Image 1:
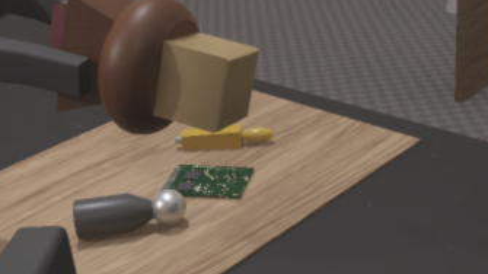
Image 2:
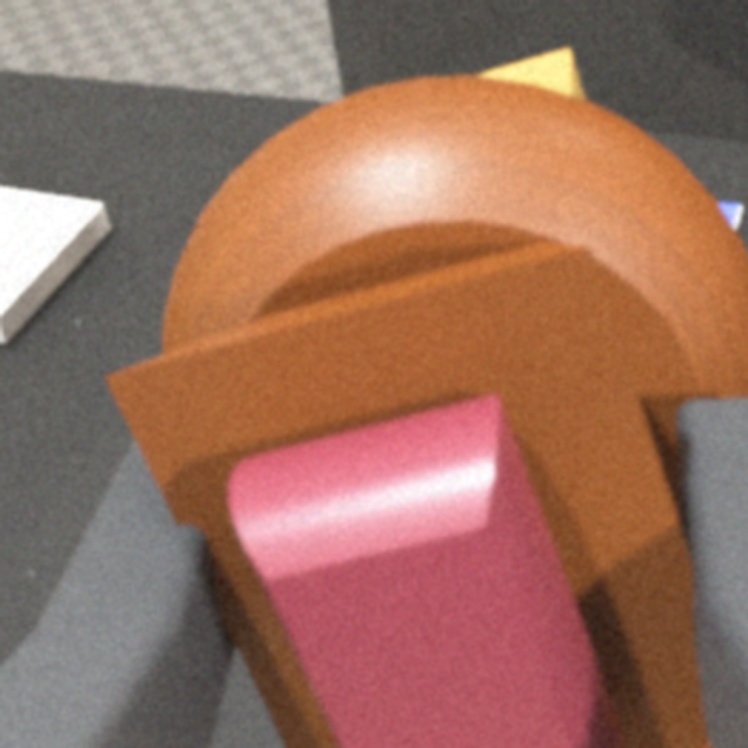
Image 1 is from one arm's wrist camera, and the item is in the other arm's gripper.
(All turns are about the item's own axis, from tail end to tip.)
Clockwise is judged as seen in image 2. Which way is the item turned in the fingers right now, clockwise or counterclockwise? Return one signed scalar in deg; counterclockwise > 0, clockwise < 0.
14
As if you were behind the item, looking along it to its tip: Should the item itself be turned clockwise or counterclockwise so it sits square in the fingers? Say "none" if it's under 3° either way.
Clockwise
